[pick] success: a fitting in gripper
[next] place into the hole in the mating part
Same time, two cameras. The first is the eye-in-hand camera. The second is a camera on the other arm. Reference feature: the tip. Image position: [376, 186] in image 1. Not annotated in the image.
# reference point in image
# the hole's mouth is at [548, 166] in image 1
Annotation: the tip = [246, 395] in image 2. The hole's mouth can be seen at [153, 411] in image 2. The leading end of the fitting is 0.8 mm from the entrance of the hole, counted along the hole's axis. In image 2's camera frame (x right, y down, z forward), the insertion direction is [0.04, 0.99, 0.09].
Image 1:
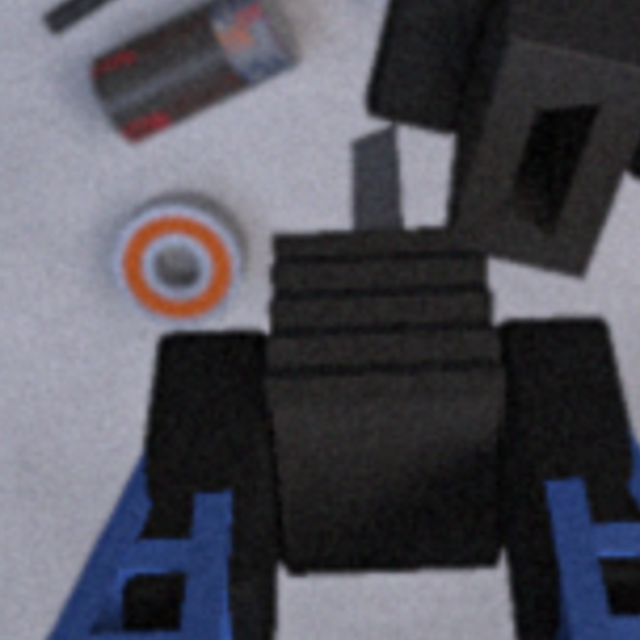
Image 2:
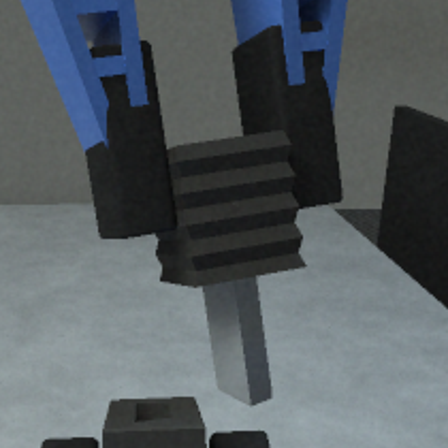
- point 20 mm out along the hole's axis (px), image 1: [544, 304]
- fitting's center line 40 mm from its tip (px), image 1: [388, 485]
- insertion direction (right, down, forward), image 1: [0.12, -0.55, 0.83]
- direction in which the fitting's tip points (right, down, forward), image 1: [0.00, -0.51, 0.86]
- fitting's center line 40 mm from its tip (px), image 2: [211, 148]
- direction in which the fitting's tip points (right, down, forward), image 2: [0.16, 0.97, 0.16]
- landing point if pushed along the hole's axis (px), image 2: [246, 400]
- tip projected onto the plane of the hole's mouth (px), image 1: [377, 181]

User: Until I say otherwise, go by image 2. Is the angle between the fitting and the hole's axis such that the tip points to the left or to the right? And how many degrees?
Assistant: right, 6°

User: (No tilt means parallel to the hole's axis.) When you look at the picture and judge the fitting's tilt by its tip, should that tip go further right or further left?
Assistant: The tip should go further left.

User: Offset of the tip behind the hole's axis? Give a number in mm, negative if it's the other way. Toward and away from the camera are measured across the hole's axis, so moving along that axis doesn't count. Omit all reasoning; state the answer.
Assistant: 7.5

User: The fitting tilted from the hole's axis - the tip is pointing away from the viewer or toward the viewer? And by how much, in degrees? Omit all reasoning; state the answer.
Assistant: away, 4°

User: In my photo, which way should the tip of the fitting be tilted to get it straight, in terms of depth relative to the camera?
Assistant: Toward the camera

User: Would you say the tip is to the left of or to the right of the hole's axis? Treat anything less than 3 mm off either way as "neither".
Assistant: right

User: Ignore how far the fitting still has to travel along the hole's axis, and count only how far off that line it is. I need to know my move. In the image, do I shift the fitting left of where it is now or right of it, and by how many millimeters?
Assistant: Left of it, 15.0 mm

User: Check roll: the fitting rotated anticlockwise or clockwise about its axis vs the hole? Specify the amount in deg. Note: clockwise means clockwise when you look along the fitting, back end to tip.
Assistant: anticlockwise, 15°

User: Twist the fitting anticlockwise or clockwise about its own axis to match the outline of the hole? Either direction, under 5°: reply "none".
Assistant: clockwise

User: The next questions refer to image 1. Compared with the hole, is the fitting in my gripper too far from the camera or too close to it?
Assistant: It's too far from the camera.

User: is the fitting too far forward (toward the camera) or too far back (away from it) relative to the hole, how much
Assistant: too far back, 4.0 mm
